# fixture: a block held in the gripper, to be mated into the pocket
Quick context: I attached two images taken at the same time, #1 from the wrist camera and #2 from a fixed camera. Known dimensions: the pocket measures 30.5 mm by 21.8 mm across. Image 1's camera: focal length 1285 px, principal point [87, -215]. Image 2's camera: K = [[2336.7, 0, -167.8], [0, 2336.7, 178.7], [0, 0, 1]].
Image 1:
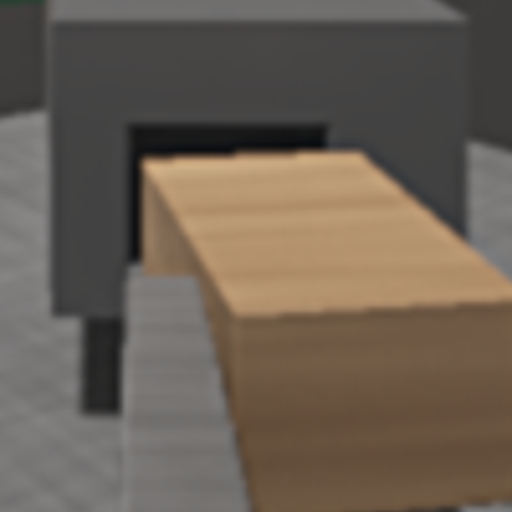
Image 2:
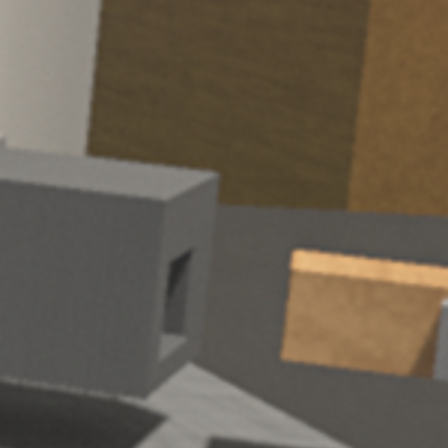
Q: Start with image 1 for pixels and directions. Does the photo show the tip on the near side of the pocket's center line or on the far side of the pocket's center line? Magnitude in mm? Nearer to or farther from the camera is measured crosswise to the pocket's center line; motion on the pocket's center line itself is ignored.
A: 3.3 mm to the near side

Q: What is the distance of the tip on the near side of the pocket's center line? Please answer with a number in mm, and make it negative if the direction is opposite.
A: 3.3

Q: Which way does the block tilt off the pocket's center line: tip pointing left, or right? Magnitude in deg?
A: 7 degrees left

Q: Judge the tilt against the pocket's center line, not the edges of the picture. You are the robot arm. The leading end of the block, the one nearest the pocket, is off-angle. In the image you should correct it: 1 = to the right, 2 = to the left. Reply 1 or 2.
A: 1

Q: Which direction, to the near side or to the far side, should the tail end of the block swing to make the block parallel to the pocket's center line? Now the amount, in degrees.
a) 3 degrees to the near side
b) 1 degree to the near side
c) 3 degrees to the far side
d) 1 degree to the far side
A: a

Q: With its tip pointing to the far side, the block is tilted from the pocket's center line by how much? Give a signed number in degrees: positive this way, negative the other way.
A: -3
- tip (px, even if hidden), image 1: [250, 233]
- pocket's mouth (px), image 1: [229, 198]
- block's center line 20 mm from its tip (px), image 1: [293, 291]
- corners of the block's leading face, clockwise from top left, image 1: [145, 163], [352, 154], [352, 301], [145, 313]
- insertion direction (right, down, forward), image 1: [0.00, 0.00, 1.00]
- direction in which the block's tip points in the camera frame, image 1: [-0.14, -0.01, 0.99]
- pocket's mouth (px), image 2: [178, 302]
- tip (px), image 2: [286, 303]
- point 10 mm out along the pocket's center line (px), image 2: [219, 308]
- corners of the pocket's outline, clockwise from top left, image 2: [169, 265], [195, 249], [186, 337], [159, 357]
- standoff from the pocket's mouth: 25.6 mm
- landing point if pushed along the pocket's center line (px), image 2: [179, 288]
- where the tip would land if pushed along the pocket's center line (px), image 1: [229, 175]
